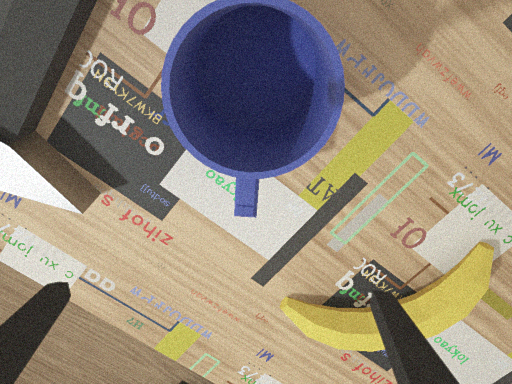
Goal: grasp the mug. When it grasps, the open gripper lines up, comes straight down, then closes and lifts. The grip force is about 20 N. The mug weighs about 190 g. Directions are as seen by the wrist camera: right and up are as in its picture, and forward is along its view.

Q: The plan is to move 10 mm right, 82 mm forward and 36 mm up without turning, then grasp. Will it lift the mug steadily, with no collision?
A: No

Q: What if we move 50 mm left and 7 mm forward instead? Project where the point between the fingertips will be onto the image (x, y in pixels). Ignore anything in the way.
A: (50, 286)

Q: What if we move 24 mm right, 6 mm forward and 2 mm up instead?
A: (304, 280)

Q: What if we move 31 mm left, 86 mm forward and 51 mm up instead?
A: (171, 143)

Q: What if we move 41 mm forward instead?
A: (229, 265)
